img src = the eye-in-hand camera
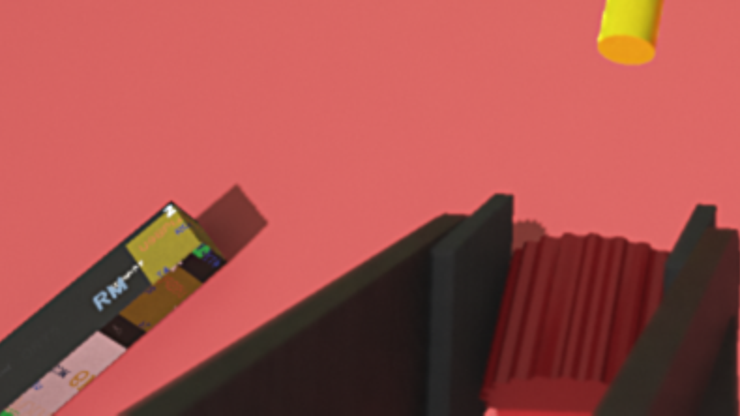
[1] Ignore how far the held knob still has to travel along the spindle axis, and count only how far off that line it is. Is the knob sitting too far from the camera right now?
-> No
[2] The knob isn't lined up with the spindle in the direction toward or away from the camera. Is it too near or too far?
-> Too near
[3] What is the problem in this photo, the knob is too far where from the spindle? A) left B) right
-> B
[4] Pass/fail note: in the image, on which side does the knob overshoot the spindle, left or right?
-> Right
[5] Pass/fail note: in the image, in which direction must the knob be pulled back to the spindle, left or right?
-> Left
